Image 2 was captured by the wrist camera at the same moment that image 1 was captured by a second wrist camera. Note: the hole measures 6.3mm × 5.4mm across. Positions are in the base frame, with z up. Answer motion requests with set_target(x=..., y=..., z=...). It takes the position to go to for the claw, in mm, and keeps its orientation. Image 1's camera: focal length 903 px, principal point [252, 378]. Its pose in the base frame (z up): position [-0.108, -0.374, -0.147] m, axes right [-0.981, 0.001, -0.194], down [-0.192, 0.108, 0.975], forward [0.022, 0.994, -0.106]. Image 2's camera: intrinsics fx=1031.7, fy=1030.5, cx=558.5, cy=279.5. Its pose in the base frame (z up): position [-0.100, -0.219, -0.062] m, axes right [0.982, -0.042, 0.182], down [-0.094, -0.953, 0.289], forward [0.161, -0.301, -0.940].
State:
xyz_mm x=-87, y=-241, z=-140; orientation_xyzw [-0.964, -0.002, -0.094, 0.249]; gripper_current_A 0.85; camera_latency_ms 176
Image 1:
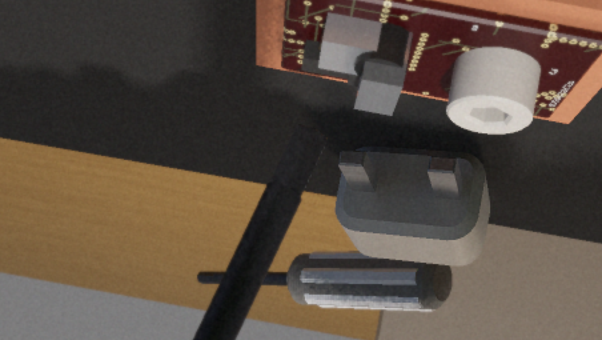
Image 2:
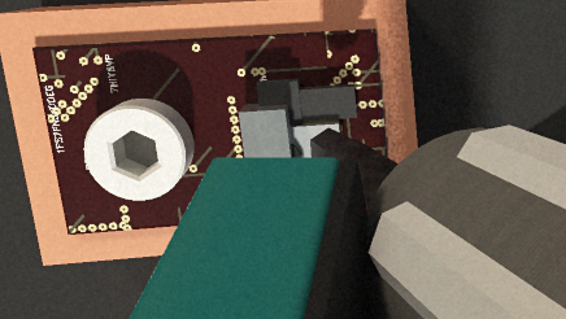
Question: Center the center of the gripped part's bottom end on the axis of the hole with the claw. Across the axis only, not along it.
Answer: set_target(x=-113, y=-241, z=-140)
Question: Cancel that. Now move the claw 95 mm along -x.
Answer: set_target(x=-182, y=-241, z=-140)
